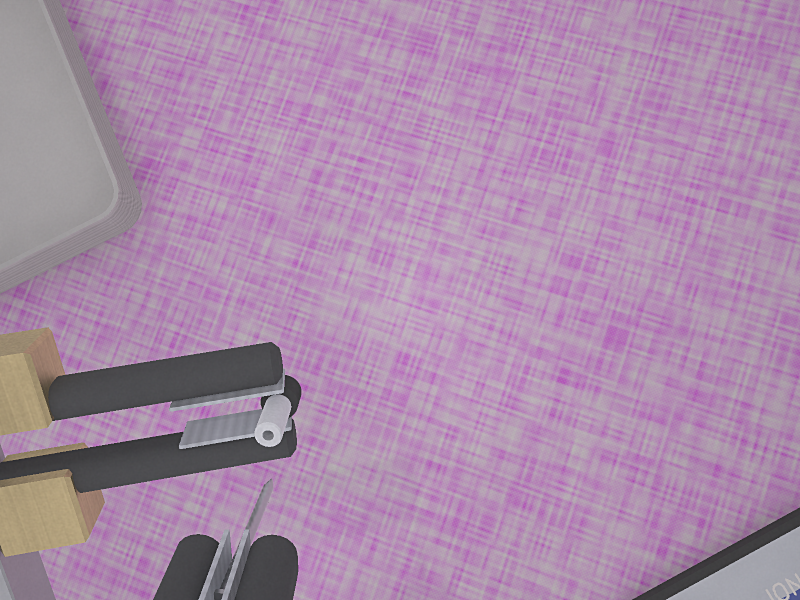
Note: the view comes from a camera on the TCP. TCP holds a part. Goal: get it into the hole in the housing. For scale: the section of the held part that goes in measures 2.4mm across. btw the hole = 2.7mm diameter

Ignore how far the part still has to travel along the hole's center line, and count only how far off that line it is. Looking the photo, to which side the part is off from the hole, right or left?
Right

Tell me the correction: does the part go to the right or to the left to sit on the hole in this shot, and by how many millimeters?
To the left, 3.9 millimeters

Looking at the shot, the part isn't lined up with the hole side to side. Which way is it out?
Right

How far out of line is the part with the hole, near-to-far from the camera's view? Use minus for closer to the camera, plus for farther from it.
+7.9 mm

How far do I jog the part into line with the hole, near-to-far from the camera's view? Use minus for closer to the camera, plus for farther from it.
-7.9 mm

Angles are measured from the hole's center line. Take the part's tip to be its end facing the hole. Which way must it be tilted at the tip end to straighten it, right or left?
left
